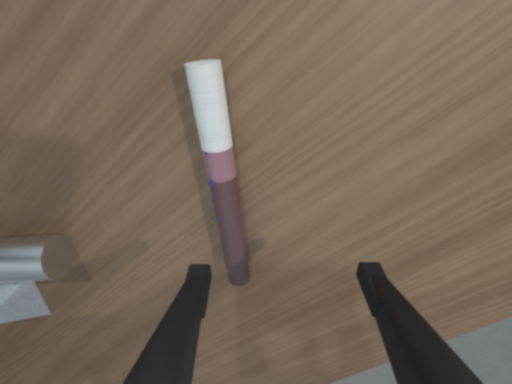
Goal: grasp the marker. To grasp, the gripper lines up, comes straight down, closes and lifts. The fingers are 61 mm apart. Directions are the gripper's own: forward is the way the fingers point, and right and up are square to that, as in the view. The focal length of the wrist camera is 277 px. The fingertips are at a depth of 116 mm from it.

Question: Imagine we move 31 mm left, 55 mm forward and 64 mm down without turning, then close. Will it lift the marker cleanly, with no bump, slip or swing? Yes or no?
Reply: Yes
